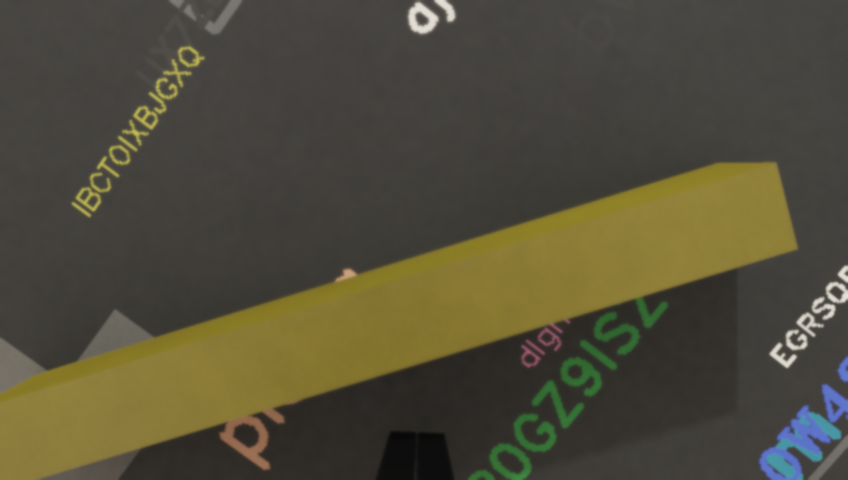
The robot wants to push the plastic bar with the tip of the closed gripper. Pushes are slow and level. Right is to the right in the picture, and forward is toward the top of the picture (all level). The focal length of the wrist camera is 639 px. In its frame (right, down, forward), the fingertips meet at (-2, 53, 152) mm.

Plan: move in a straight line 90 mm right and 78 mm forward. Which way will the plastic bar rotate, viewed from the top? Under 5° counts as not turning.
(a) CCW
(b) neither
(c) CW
a
